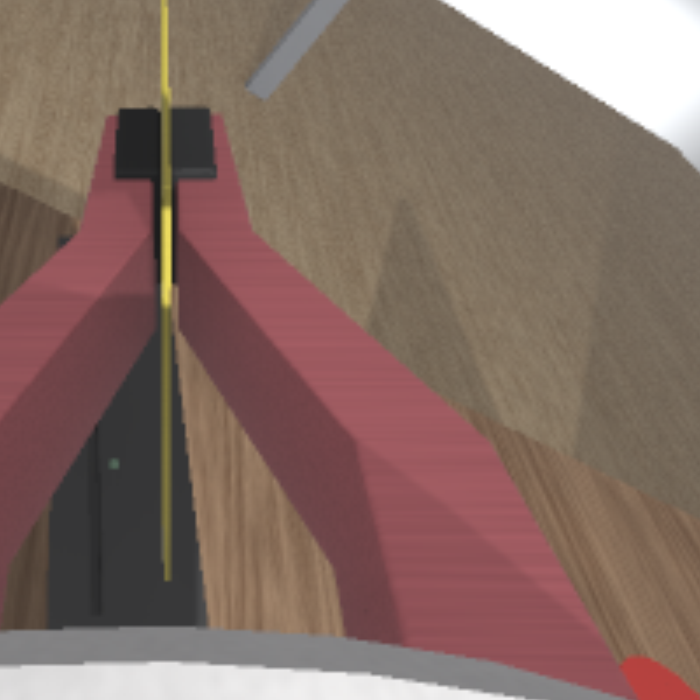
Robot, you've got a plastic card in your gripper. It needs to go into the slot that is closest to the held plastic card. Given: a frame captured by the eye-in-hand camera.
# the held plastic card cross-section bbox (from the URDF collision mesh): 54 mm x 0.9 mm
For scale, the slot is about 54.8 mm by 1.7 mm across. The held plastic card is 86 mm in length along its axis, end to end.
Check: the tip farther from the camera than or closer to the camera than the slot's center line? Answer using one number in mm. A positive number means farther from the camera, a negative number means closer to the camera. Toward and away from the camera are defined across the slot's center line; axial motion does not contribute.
-1.9

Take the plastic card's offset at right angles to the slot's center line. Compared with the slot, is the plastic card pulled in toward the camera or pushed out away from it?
Pulled in

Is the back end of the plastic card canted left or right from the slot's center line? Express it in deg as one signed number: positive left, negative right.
0

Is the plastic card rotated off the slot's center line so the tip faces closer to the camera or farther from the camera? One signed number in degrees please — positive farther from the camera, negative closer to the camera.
+1

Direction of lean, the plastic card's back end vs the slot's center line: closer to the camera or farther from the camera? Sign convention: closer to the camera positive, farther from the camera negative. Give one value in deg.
+1

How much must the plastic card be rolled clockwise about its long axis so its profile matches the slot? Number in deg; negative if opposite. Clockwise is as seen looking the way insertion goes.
-4

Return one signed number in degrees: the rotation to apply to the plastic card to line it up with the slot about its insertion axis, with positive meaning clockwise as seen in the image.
-4
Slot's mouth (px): (94, 466)
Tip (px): (165, 433)
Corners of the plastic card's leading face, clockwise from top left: (161, 326), (166, 326), (169, 572), (163, 572)
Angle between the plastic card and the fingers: 86 deg
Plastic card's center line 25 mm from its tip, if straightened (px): (164, 347)
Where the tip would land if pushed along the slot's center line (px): (165, 470)
